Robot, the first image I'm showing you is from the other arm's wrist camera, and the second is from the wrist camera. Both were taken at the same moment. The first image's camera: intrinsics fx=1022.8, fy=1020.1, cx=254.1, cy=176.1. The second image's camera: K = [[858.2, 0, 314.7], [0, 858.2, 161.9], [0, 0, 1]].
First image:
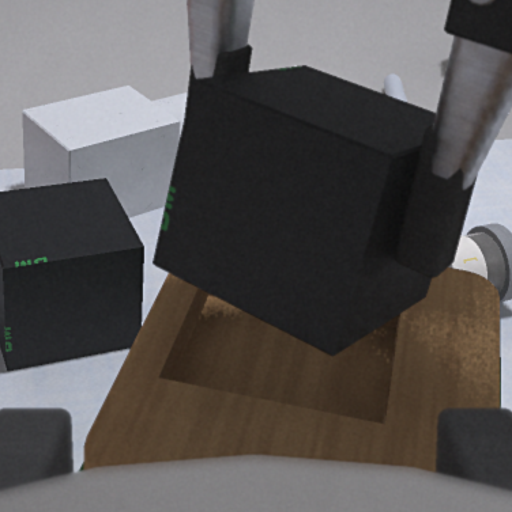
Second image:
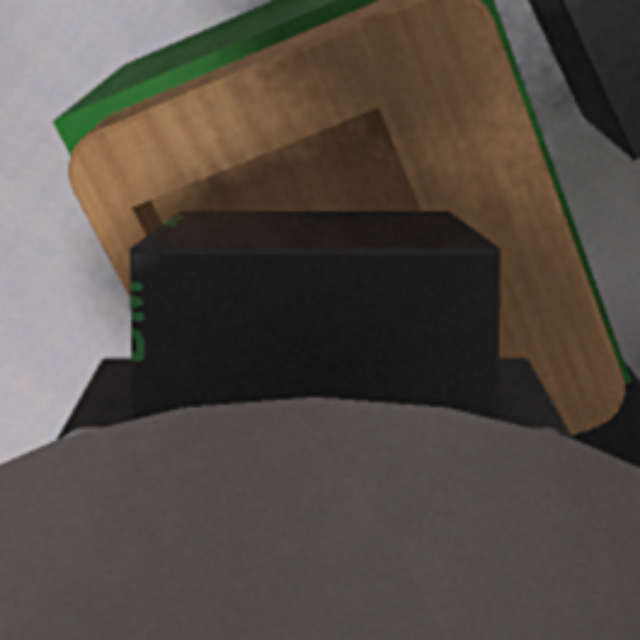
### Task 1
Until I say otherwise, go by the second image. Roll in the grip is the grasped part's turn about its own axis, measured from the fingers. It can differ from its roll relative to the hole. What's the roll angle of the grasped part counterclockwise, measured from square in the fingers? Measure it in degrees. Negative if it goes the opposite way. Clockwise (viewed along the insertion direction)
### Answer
0
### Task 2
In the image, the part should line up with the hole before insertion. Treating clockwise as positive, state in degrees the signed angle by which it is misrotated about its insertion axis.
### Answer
+23°
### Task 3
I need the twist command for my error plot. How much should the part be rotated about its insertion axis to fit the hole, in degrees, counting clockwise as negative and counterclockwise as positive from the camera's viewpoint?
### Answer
23°
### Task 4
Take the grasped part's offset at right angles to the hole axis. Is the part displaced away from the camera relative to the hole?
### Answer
Yes
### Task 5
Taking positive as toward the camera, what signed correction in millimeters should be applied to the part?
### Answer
+4.0 mm
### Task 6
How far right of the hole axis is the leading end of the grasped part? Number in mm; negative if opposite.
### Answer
1.9
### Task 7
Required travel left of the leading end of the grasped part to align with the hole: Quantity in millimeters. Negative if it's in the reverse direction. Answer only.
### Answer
1.9
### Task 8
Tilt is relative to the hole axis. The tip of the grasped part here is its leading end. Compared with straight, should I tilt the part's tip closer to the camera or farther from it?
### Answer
Closer to the camera.
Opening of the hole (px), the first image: x=290, y=331
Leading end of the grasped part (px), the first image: x=293, y=283
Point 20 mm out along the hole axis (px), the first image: x=300, y=248
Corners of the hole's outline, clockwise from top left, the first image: x=212, y=255, x=403, y=291, x=385, y=424, x=158, y=377
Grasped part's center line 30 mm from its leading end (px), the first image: x=333, y=135
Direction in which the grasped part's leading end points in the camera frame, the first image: [-0.23, 0.92, 0.31]
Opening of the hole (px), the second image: x=305, y=273
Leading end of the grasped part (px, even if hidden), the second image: x=315, y=341
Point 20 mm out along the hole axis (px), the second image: x=302, y=333
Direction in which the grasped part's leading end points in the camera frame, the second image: [0.00, -0.06, 1.00]
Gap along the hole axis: 14.9 mm
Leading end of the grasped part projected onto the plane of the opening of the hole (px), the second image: x=316, y=296
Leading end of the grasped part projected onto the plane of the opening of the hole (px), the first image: x=286, y=344
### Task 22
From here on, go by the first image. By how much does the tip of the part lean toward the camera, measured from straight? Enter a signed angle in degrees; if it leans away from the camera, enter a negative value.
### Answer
12°
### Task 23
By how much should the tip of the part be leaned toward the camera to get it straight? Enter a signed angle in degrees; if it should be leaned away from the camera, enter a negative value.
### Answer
-12°
